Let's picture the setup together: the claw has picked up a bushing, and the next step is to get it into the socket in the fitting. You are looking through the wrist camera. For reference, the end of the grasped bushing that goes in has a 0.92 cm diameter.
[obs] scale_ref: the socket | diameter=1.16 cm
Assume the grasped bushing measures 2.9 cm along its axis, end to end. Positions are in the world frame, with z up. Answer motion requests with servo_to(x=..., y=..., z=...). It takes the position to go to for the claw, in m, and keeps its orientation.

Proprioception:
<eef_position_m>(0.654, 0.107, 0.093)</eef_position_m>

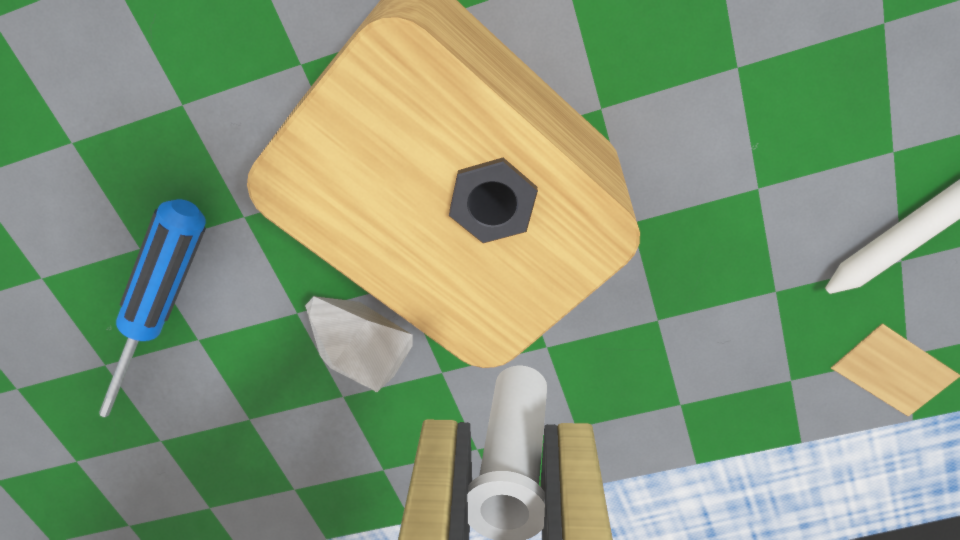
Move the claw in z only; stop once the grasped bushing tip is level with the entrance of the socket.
servo_to(x=0.654, y=0.107, z=0.033)
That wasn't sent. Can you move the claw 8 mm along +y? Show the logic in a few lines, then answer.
Now at (0.654, 0.107, 0.093)
Move by (0.000, 0.008, 0.000)
x: 0.654 + 0.000 = 0.654
y: 0.107 + 0.008 = 0.115
z: 0.093 + 0.000 = 0.093
=> servo_to(x=0.654, y=0.115, z=0.093)
